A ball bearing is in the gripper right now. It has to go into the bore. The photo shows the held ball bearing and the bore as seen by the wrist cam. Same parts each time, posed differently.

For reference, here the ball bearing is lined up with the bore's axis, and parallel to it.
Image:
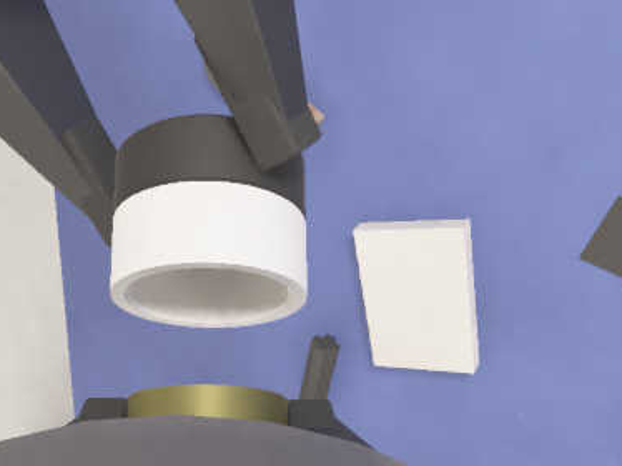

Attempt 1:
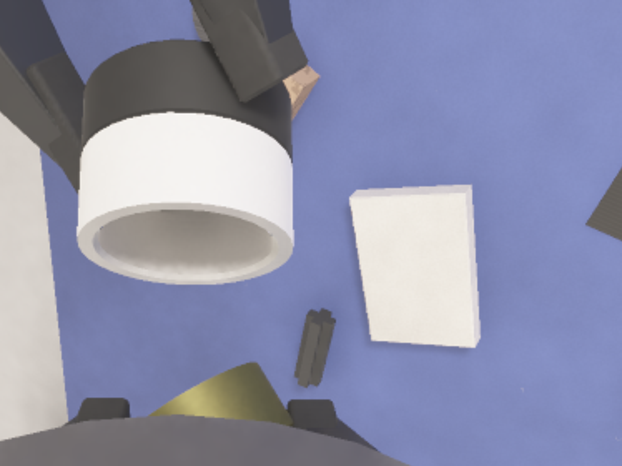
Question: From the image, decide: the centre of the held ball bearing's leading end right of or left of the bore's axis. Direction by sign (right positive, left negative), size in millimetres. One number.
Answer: +1.0
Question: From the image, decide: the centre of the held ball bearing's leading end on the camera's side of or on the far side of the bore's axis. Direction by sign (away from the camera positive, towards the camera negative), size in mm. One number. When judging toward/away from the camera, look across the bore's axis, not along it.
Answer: +10.4
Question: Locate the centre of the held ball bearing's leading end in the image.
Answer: (190, 404)
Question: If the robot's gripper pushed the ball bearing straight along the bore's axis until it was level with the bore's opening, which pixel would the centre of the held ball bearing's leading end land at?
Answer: (192, 273)
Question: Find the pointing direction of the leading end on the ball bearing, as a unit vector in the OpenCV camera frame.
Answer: [-0.51, -0.85, 0.11]

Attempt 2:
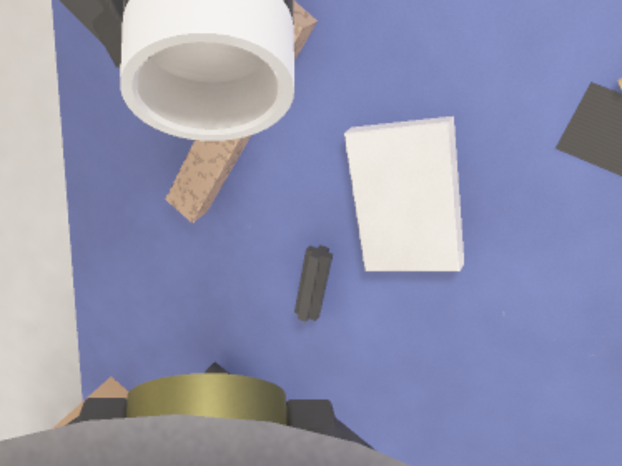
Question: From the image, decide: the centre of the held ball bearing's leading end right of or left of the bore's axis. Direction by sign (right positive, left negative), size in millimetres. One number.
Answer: +0.5
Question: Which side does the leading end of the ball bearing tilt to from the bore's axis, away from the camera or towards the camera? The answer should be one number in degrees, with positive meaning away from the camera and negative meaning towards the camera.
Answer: +6
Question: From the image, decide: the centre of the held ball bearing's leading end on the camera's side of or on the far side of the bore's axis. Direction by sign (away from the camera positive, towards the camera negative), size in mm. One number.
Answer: -6.7
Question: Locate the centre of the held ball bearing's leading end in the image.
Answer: (206, 398)
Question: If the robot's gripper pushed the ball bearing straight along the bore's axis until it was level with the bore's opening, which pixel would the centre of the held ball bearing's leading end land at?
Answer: (211, 70)
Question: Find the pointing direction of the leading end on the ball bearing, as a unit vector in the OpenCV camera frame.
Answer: [-0.03, -0.96, 0.28]

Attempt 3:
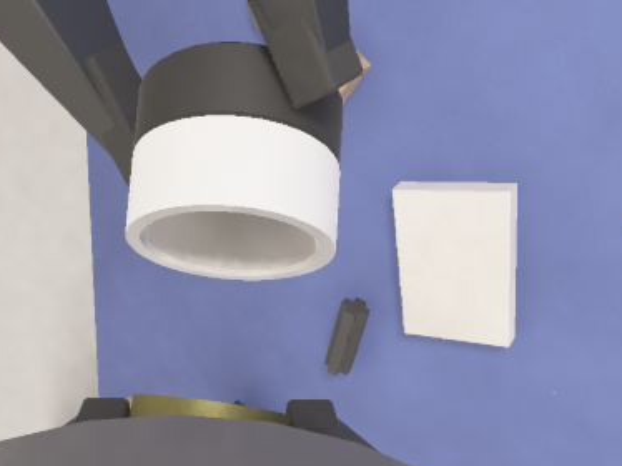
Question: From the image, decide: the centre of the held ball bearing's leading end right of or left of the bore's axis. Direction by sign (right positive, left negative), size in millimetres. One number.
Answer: -1.0
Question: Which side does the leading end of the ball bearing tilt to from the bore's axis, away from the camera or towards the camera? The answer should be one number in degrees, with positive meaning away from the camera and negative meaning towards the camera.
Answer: -4
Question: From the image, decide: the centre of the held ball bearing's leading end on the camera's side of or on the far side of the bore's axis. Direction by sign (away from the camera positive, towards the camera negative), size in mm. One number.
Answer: +7.5
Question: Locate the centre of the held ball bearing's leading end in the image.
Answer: (212, 405)
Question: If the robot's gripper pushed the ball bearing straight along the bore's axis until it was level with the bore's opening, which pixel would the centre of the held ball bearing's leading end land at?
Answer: (223, 262)
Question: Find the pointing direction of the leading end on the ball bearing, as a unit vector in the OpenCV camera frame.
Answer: [0.13, -0.99, 0.07]

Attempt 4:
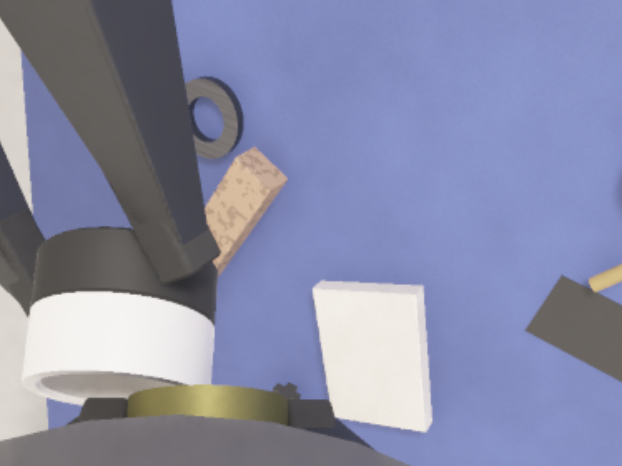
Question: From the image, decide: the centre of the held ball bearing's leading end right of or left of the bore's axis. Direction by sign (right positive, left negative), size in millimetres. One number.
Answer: +15.1
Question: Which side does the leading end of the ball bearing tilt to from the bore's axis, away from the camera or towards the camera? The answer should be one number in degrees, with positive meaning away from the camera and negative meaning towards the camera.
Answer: 0
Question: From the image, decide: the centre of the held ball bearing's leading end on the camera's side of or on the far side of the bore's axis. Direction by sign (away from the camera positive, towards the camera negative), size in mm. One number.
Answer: -11.2
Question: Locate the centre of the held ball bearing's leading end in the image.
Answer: (207, 401)
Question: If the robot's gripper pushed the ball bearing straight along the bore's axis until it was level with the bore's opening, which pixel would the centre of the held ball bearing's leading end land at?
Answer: (208, 386)
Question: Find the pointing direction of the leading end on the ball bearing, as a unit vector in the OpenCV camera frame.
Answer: [0.00, -0.98, 0.19]

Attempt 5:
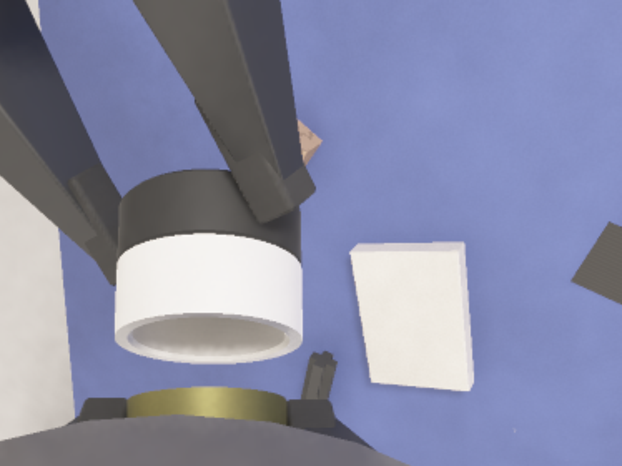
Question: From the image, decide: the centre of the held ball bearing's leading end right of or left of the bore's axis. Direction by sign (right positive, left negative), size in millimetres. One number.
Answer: -0.2
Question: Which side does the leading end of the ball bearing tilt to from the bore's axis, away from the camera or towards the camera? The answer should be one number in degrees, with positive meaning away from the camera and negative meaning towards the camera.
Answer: -1
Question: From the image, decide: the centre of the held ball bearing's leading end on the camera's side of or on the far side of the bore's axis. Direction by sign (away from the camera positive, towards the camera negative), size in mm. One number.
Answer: -6.2
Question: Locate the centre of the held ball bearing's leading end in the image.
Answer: (207, 401)
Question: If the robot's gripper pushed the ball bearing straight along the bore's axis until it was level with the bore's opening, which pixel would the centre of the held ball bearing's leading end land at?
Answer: (208, 331)
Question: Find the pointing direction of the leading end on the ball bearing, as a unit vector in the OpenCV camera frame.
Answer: [-0.02, -0.99, 0.17]

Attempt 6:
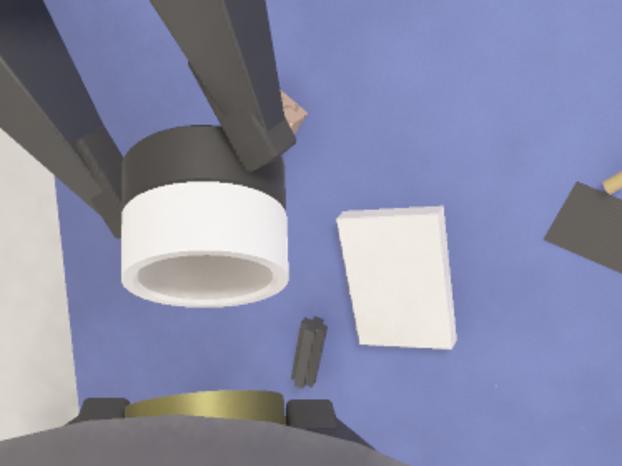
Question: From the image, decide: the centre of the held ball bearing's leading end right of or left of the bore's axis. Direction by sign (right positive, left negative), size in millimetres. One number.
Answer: -0.4
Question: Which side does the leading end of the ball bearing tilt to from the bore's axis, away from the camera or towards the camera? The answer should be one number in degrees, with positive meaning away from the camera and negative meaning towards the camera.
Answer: -2
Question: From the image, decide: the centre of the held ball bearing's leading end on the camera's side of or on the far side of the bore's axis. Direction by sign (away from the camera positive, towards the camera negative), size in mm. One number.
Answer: -19.1
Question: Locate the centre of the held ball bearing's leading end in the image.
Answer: (204, 403)
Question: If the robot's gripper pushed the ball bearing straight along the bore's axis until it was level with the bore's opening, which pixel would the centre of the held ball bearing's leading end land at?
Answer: (202, 243)
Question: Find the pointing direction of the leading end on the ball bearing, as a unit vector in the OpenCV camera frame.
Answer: [-0.09, -0.99, 0.13]

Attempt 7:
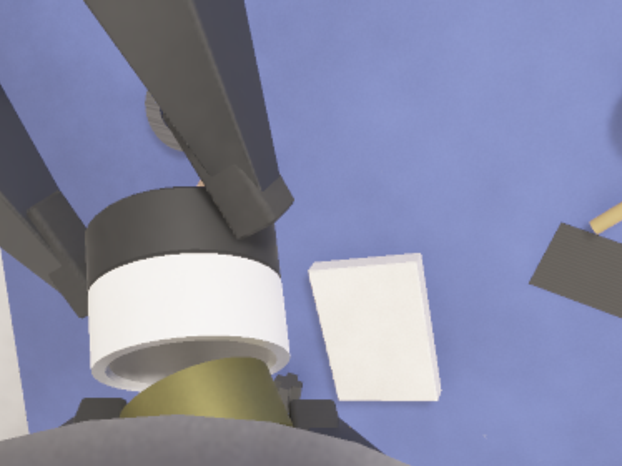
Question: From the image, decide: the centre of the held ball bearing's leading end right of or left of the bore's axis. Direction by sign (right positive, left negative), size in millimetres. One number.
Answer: +0.1
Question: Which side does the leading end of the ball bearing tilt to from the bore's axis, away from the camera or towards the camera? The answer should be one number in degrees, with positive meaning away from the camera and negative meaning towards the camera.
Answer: +7
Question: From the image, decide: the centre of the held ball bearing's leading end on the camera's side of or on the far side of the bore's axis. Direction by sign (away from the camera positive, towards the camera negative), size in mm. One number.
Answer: -0.2
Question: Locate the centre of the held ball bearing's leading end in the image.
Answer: (195, 397)
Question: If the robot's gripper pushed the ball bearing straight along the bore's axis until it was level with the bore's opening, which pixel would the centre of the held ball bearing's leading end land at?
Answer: (192, 367)
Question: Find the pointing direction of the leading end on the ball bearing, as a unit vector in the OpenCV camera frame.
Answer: [-0.36, -0.88, 0.32]
